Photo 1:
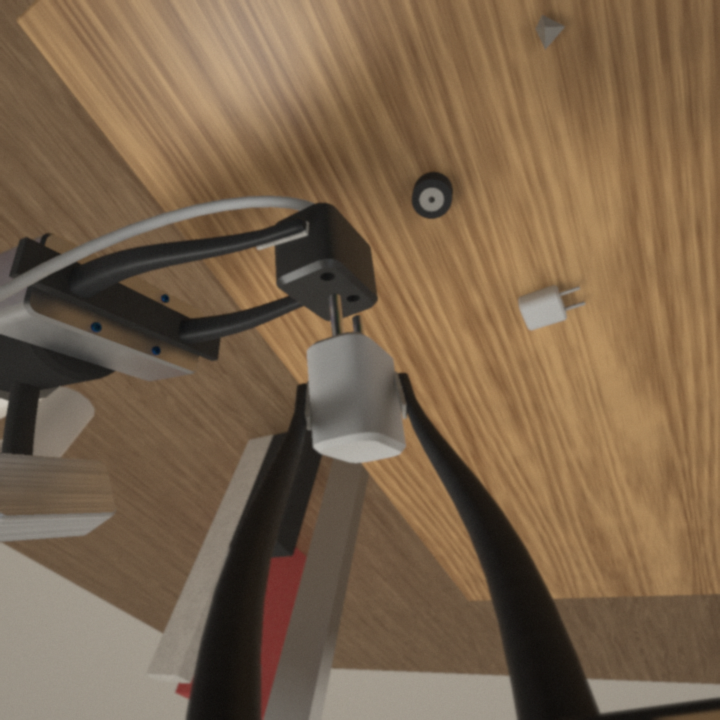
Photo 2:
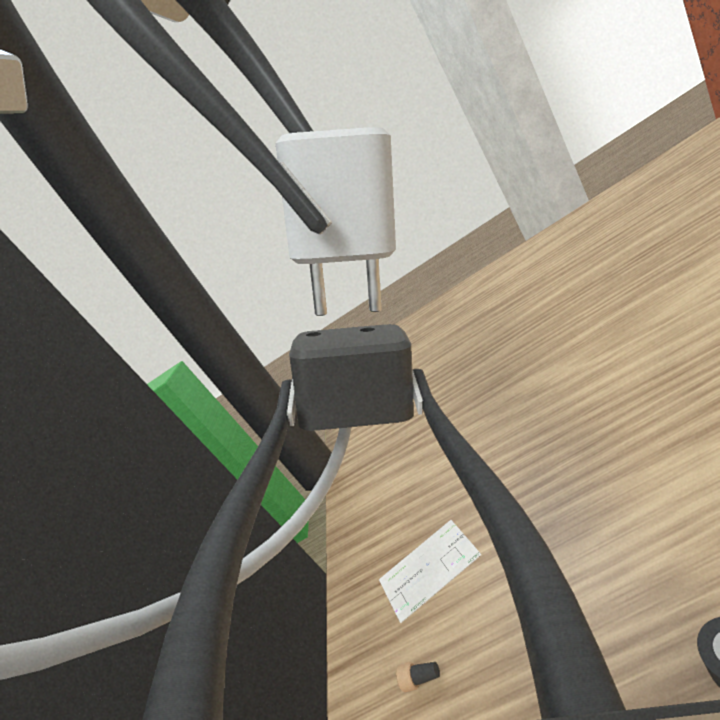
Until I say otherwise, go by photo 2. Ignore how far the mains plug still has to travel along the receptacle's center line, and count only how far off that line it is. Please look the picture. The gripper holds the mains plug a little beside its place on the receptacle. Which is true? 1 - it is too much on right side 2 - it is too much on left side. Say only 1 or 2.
1

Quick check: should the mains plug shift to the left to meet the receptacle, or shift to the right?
It should shift to the left.

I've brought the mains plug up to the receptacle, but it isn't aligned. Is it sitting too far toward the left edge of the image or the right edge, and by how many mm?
The right edge, 3 mm
